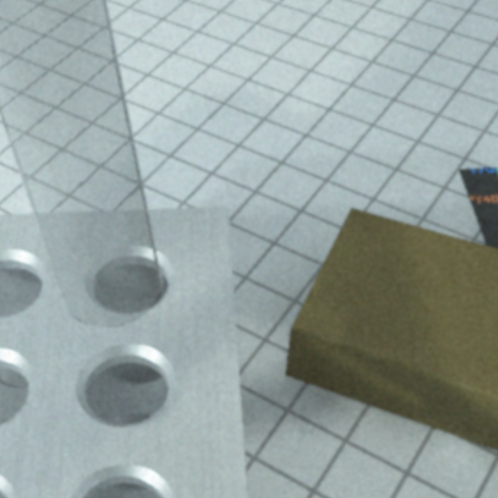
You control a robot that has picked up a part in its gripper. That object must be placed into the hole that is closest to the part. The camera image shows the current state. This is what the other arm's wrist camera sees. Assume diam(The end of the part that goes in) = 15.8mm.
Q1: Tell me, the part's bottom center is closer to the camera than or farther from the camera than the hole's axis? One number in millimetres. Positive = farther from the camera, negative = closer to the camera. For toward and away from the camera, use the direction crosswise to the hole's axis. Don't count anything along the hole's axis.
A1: -5
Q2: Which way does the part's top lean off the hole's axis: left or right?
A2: Left
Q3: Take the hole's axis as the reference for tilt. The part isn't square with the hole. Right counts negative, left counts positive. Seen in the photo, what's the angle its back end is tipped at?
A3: 4°
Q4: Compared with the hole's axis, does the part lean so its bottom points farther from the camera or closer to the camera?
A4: Closer
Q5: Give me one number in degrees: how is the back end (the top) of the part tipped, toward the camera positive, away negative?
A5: -5°
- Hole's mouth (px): (126, 384)
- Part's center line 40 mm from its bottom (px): (49, 54)
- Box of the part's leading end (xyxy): [69, 263, 158, 327]
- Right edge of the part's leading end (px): (158, 284)
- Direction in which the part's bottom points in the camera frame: [0.12, 0.65, 0.75]
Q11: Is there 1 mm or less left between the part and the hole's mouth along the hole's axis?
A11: No
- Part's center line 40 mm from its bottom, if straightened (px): (77, 67)
